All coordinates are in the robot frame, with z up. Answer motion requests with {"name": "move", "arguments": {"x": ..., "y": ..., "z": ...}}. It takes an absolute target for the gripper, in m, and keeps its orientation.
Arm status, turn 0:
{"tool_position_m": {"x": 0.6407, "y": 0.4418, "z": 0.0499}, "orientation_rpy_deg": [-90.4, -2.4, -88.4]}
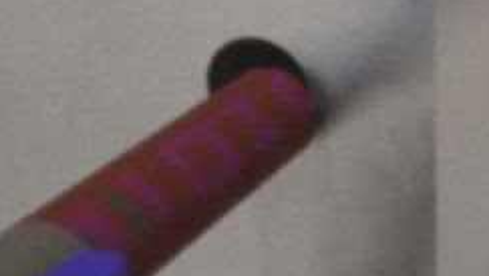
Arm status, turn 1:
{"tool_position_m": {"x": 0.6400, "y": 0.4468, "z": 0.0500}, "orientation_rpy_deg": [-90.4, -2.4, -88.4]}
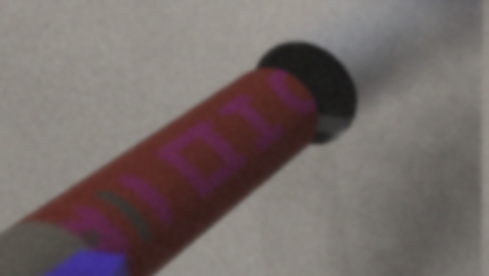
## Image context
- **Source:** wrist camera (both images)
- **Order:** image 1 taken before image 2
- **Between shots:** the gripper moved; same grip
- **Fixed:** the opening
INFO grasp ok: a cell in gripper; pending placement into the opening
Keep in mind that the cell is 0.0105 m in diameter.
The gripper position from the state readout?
{"x": 0.6400, "y": 0.4468, "z": 0.0500}

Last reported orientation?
[-90.4, -2.4, -88.4]

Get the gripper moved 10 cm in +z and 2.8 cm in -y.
{"name": "move", "arguments": {"x": 0.6400, "y": 0.4188, "z": 0.1500}}
